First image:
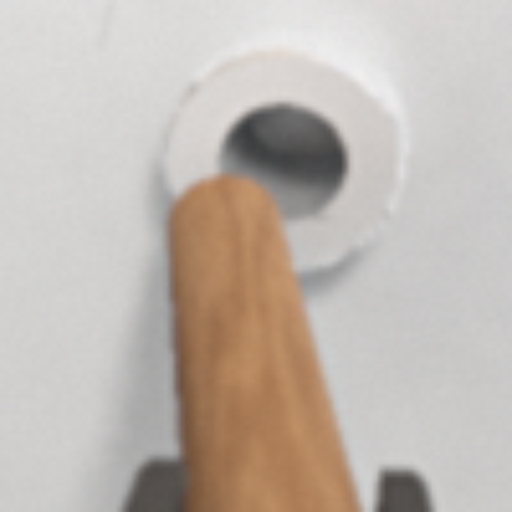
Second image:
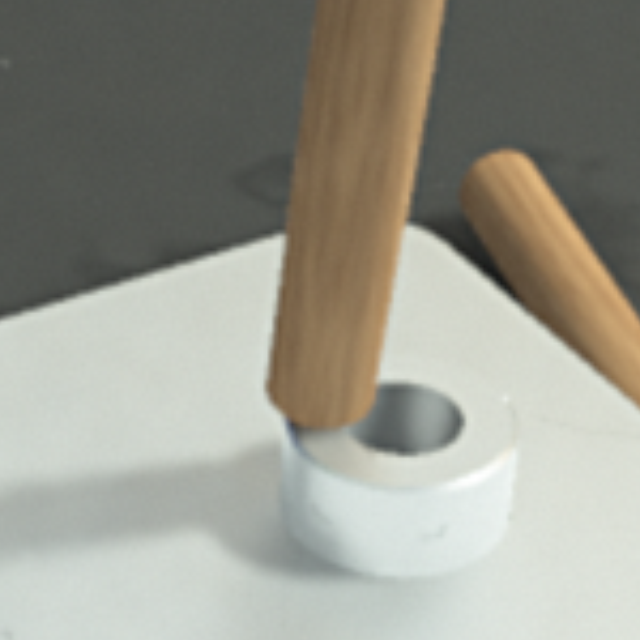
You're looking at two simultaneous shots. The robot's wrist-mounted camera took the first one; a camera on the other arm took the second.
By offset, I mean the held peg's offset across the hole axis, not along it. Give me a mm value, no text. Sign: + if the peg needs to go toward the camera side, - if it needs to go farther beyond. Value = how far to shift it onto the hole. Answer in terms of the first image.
7

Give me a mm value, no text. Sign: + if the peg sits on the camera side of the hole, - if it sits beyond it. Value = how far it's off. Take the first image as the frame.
-7

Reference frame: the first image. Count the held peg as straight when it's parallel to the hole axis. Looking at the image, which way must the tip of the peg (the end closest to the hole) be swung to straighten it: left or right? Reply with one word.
right
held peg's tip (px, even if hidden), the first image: (223, 224)
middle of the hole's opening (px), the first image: (282, 163)
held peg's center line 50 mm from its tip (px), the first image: (262, 464)
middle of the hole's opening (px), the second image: (401, 418)
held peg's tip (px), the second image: (319, 395)
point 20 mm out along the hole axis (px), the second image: (420, 213)
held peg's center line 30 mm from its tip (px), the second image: (362, 112)
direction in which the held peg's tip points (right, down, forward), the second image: [-0.09, 0.63, 0.77]
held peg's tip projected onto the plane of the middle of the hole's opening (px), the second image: (318, 403)
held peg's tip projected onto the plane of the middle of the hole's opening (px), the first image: (224, 222)
